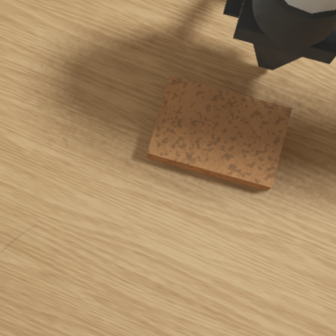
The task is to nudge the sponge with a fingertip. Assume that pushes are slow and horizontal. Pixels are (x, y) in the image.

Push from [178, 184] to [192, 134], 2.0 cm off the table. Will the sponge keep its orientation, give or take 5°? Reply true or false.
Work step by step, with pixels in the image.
In the image, it goes mostly up.
The center of mass is at [218, 133].
The push's line passes left of the center of mass.
Pushing up, left of the center of mass, turns it clockwise.
Answer: false
